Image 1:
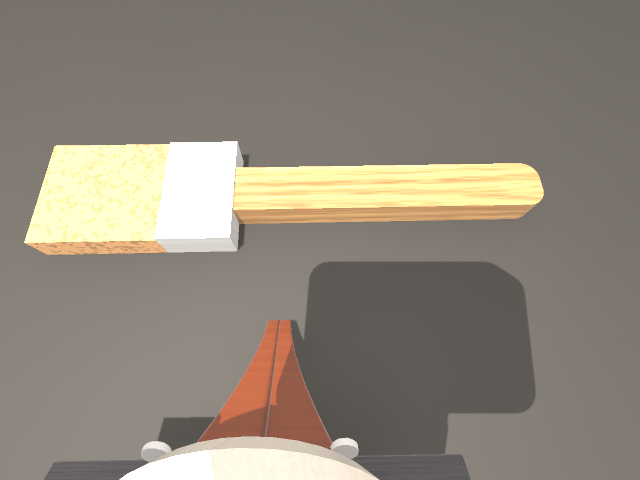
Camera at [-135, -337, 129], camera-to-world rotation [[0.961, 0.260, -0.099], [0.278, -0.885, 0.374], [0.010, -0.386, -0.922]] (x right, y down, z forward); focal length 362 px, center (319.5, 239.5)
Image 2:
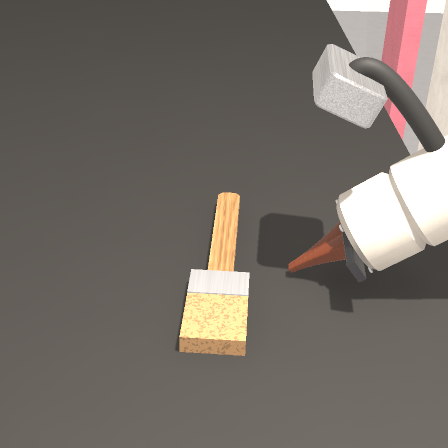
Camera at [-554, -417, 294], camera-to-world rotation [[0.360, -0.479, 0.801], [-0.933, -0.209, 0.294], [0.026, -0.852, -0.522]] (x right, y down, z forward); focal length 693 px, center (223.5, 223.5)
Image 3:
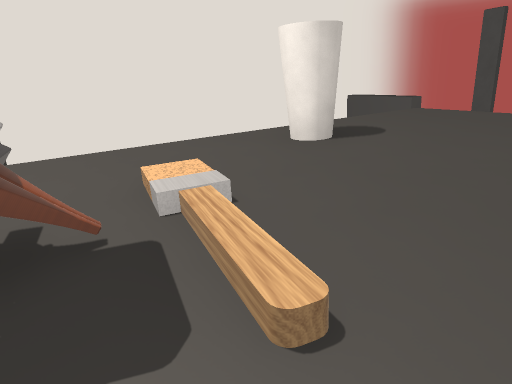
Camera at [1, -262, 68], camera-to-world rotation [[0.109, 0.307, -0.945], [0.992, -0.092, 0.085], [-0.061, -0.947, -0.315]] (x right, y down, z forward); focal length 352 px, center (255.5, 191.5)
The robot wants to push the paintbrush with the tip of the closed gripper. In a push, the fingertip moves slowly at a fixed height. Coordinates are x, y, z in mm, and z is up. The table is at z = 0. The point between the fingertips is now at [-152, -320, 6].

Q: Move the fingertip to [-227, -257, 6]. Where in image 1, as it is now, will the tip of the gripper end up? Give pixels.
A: [157, 126]

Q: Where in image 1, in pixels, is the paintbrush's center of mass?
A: [250, 195]

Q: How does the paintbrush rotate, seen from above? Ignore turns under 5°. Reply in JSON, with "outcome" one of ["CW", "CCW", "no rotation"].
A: {"outcome": "CW"}

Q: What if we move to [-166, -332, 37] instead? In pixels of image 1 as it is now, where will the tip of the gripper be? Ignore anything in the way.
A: [198, 330]
